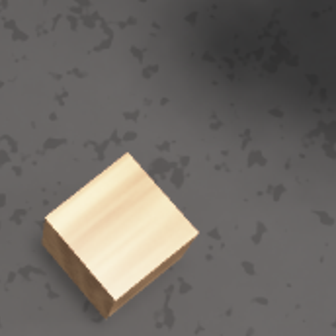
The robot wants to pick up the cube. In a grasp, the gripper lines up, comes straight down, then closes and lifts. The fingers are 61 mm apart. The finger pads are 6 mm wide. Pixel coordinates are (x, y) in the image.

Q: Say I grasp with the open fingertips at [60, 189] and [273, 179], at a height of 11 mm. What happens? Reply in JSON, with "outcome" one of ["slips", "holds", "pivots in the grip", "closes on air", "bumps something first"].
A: {"outcome": "slips"}
